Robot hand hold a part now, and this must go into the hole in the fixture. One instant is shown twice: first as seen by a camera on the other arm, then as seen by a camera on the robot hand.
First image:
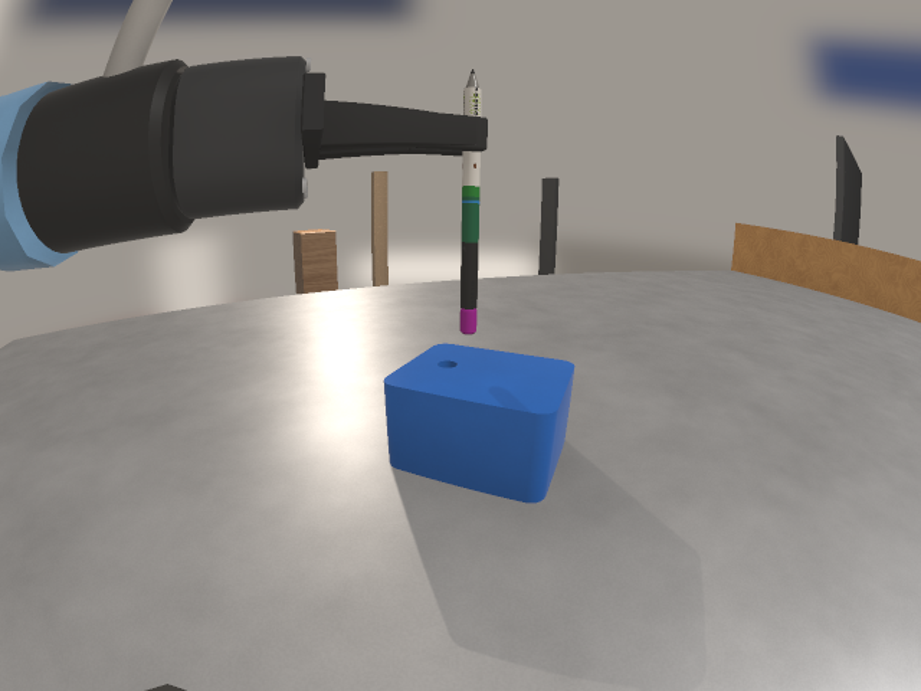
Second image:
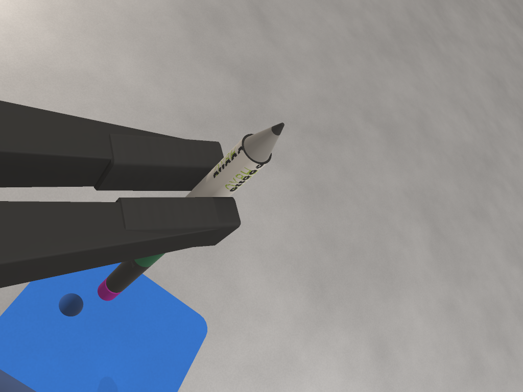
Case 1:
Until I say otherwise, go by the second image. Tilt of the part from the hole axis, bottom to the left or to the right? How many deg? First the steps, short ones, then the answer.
Bottom at (106, 291)
50 mm back along its center line: (159, 241)
If it were straight, that would be at (159, 241)
The difference has a component of 0.0 px to the right
At about 3.48 px/mm, that's 0.0 / 3.48 = 0.0 mm
Its tail end leans asin(0.0 / 50) = 0° that way
=> 0°

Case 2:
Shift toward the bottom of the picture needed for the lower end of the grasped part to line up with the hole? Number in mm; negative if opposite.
2.7
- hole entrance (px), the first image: (447, 364)
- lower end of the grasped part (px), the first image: (468, 333)
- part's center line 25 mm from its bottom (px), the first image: (469, 274)
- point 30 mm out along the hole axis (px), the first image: (447, 294)
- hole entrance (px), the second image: (71, 304)
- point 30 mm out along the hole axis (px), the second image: (93, 280)
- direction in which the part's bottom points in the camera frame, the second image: [-0.53, 0.43, 0.73]
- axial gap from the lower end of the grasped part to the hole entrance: 13.0 mm
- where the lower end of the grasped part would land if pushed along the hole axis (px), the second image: (96, 301)
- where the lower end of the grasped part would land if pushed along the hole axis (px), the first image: (467, 362)
